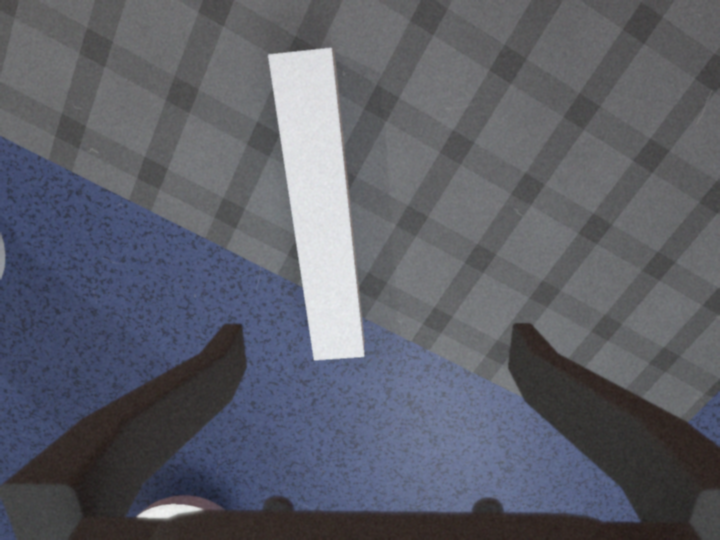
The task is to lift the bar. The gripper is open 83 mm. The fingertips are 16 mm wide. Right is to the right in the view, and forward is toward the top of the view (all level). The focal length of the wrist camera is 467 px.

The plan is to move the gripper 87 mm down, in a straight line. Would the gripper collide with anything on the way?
No.
